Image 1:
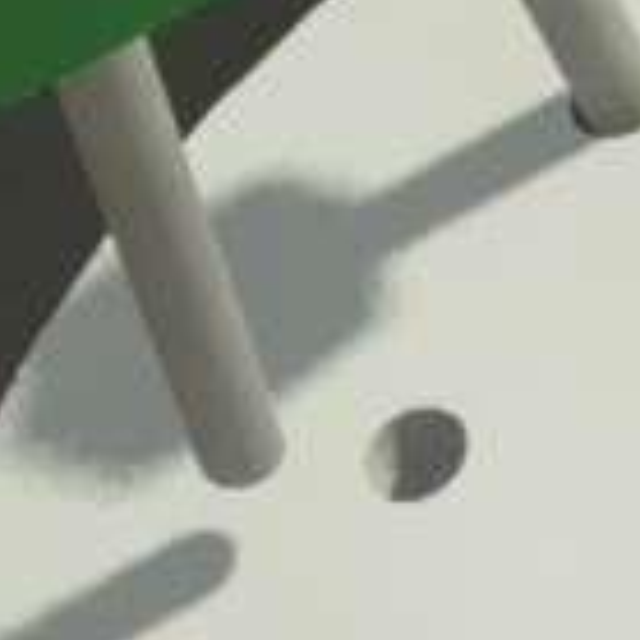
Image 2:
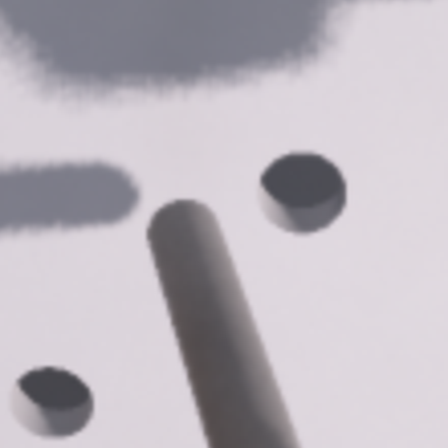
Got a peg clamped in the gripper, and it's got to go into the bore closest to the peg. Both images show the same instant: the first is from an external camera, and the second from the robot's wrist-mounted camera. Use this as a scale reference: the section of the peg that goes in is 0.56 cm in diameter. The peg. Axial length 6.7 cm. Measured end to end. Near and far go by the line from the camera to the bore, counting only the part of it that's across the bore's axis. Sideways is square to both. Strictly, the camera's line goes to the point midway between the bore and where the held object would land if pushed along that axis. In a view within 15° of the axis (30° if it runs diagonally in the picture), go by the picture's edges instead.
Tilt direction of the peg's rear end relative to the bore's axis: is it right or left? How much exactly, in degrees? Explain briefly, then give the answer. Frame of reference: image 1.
Tip at (241, 452)
30 mm back along its center line: (123, 125)
If it were straight, that would be at (29, 167)
The difference has a component of 100.8 px right
At about 17.91 px/mm, that's 100.8 / 17.91 = 5.6 mm
Its rear end leans asin(5.6 / 30) = 11° that way, so its tip points left
Final answer: 11 degrees right
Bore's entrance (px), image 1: (415, 454)
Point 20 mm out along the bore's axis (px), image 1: (292, 274)
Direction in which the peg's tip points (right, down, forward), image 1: [0.21, 0.55, 0.80]
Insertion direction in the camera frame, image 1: [0.39, 0.48, 0.79]
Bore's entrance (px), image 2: (302, 193)
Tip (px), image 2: (183, 232)
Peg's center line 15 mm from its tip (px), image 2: (215, 329)
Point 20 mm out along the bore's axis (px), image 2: (303, 318)
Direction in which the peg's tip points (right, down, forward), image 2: [-0.21, -0.56, 0.80]
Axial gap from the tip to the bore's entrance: 7.4 mm
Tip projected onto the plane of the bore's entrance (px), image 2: (187, 190)
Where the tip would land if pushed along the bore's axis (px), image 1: (287, 514)
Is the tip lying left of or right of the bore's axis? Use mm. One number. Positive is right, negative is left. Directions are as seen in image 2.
-9.0
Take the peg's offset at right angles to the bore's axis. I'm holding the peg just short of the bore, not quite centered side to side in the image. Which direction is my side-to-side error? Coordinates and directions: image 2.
Leftward.
